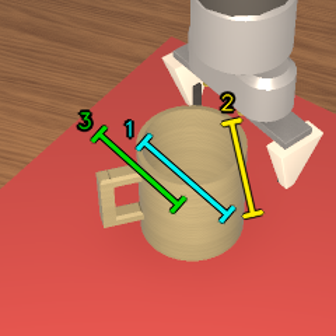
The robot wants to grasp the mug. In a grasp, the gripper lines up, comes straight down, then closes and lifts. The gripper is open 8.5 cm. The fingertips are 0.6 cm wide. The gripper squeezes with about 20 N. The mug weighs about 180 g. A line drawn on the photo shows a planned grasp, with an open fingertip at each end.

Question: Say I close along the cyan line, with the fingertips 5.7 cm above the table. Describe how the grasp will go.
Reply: It's held firmly, and lifts cleanly.
